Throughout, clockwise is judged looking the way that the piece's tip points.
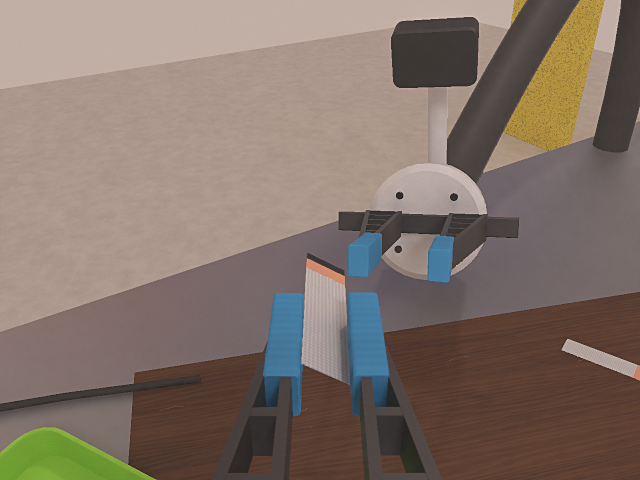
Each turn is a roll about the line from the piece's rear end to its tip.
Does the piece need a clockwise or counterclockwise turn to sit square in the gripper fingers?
Counterclockwise
